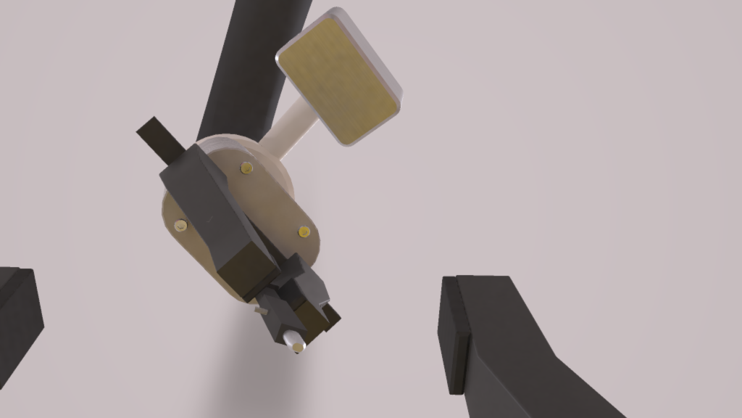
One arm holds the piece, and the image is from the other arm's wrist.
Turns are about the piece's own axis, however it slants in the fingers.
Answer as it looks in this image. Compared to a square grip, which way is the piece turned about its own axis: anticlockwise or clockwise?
Anticlockwise
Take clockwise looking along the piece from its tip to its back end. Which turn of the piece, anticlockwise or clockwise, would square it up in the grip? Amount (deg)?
Clockwise, 28°
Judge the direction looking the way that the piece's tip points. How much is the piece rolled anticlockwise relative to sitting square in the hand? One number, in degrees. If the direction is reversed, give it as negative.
-28
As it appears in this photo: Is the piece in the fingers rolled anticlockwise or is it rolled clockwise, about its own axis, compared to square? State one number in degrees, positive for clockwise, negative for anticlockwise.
-28
